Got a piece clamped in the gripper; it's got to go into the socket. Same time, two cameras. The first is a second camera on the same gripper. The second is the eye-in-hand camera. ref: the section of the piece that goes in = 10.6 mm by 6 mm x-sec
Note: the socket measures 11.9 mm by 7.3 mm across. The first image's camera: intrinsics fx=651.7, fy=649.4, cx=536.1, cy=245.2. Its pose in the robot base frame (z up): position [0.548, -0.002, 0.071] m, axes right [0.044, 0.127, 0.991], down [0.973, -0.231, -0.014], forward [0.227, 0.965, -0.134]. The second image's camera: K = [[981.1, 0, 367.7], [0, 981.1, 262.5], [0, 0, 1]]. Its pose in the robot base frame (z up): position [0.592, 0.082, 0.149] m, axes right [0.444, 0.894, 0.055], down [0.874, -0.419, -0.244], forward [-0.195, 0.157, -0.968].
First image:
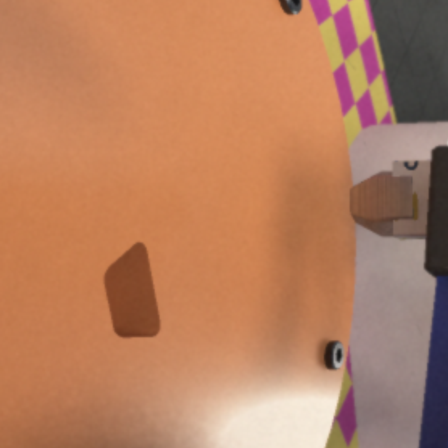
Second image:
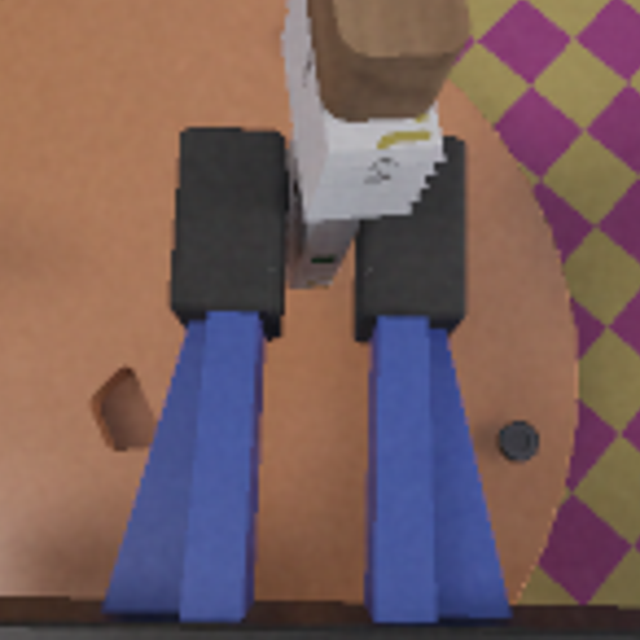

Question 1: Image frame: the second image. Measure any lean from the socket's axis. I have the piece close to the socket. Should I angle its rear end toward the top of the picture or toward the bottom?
Bottom

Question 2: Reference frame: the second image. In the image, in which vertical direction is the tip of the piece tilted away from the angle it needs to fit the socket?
Down

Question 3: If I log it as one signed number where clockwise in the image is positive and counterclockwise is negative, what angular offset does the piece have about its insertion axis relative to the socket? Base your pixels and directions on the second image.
18.6°

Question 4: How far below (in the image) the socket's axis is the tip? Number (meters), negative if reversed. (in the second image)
-0.0181

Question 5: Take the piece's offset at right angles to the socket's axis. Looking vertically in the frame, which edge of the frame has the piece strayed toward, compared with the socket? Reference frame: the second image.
The top edge

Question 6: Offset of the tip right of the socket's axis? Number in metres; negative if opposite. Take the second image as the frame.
0.0234

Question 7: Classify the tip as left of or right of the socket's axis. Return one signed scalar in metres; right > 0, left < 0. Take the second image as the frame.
0.0234
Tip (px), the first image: [353, 202]
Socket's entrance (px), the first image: [132, 295]
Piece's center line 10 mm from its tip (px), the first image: [417, 200]
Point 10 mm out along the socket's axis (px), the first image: [211, 295]
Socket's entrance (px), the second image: [123, 414]
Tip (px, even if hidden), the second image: [298, 257]
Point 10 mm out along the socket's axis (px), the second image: [108, 406]
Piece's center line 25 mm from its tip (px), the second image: [323, 184]
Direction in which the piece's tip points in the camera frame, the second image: [-0.17, 0.29, 0.94]
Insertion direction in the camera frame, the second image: [-0.06, 0.24, 0.97]
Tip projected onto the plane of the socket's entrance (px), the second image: [299, 285]
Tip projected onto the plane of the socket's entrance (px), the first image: [259, 204]

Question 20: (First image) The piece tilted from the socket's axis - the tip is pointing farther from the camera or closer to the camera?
Closer

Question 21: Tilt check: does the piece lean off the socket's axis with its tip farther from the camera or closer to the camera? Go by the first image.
Closer
